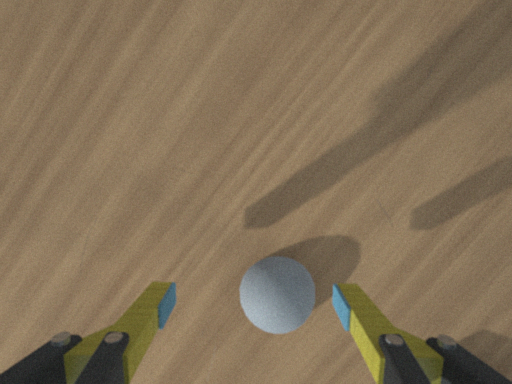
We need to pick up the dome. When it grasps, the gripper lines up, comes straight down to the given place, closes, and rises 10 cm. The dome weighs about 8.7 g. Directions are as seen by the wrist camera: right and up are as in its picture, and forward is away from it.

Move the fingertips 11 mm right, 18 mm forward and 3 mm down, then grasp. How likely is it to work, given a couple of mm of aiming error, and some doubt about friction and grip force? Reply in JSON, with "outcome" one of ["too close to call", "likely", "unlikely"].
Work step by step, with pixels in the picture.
Open fingertips: [209, 285] and [344, 286]
Their height above the table: 4 mm
Way in: clear.
The fingers overlap it by 15 mm from their tips.
Width at the pads: 36 mm
Once gripped, the pads press on it about 15° from head-on.
Weight: about 8.7 g
Center of mass: [278, 299], 5 mm horizontally from the middle of where it's gripped
The pads can hold that.
Answer: {"outcome": "likely"}
